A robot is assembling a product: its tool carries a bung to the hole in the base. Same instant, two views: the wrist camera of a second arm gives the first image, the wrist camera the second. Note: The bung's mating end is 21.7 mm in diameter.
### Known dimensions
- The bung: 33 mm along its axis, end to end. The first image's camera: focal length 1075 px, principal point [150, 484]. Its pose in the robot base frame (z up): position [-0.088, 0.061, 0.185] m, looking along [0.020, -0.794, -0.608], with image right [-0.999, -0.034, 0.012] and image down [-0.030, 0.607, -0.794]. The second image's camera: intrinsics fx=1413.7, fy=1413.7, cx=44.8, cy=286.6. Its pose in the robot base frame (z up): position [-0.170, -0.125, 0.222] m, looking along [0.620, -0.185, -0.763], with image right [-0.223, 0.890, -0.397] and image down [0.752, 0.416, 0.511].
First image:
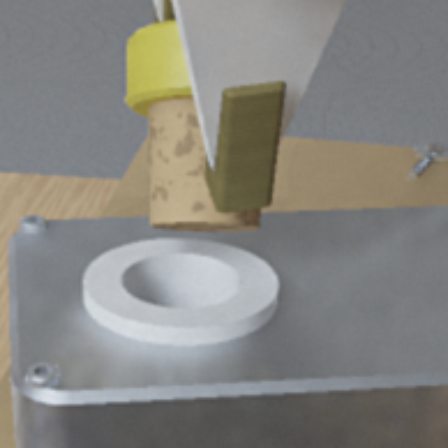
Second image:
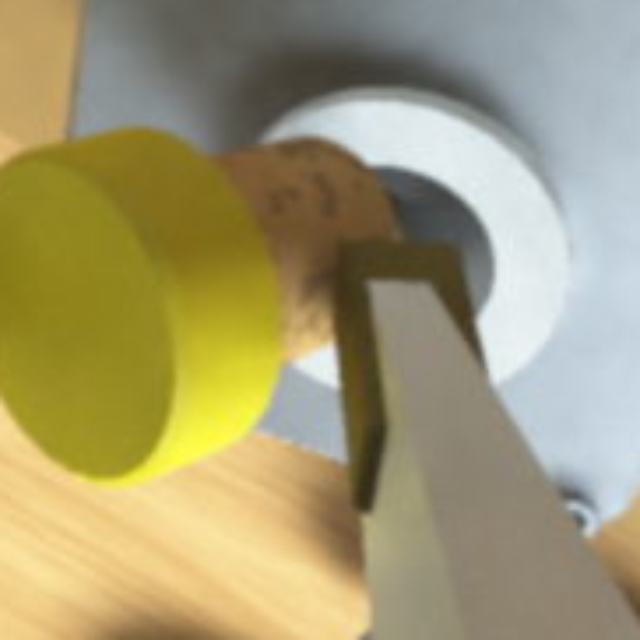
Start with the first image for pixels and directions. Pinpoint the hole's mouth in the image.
[180, 279]
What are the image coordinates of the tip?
[204, 227]
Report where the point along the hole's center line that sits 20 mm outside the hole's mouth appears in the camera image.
[184, 175]
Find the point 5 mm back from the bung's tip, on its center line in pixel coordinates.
[205, 199]
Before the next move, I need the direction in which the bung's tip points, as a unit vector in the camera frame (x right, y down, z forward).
[-0.03, 0.99, 0.15]
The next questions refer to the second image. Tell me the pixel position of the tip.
[318, 236]
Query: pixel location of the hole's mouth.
[385, 260]
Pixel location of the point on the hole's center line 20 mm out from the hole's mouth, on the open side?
[340, 366]
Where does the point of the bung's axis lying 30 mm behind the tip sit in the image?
[90, 313]
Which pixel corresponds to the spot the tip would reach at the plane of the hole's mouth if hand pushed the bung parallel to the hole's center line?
[336, 201]
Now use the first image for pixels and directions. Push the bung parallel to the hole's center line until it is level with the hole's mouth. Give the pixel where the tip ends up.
[202, 263]
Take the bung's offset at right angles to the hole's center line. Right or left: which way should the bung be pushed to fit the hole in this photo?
It should be pushed to the left.
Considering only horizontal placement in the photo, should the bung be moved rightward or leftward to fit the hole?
It should be moved leftward.
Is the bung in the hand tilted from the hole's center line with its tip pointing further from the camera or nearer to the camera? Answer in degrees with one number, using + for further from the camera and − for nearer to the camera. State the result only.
-29
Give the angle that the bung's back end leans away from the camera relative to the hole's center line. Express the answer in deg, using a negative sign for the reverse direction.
29
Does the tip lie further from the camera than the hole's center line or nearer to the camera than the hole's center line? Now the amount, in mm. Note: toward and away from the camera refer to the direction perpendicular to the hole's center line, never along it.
further, 7.2 mm
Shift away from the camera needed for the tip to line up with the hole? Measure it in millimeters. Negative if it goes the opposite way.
-7.2
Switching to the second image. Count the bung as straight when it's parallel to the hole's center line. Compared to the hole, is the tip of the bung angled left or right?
Right.
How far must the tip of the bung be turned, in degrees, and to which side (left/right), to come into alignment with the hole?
29 degrees, left
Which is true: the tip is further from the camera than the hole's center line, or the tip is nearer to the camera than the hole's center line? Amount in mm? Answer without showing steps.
nearer, 4.1 mm
